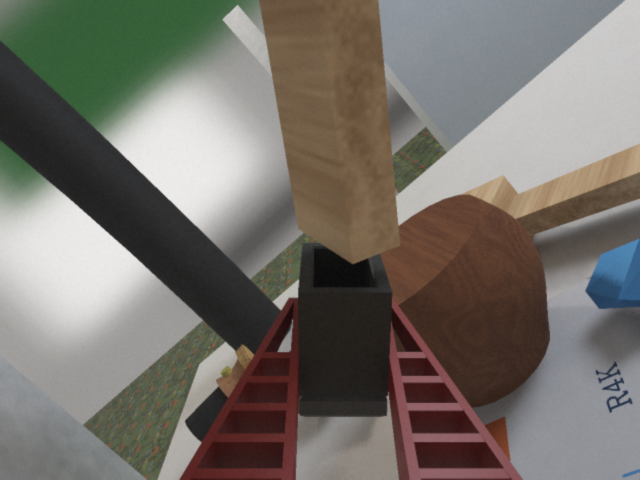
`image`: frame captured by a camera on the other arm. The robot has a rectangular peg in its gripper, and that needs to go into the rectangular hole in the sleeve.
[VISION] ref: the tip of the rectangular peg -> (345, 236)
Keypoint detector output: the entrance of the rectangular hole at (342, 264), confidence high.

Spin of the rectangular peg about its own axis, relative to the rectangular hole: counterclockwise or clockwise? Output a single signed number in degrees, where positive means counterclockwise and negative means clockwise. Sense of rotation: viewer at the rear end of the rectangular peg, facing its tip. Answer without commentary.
28
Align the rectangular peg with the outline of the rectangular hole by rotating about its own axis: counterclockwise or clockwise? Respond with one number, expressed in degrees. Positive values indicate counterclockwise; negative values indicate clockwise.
-28
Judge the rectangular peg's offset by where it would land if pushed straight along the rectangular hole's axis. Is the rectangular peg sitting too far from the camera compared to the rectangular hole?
Yes
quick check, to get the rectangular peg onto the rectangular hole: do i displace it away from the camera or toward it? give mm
toward the camera, 3 mm
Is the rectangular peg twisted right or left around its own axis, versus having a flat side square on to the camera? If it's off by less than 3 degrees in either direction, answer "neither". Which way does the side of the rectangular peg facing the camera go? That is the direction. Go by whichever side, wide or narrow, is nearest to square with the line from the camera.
right
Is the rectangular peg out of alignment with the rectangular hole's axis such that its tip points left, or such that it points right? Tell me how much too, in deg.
right, 8 degrees
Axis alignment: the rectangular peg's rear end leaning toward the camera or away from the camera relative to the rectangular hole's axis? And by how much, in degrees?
toward, 7 degrees
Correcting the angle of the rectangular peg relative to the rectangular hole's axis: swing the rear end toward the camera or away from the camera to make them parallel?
away
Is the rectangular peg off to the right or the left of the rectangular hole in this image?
The right
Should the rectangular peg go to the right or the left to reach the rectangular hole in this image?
The left
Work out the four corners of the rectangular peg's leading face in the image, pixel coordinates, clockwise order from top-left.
(298, 229), (340, 214), (400, 245), (352, 264)
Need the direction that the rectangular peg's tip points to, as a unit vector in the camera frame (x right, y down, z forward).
[0.14, 0.90, 0.41]
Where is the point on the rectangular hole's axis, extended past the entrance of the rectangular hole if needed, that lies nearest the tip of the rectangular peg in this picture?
(342, 240)
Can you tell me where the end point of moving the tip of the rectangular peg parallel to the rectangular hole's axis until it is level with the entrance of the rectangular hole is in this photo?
(345, 261)
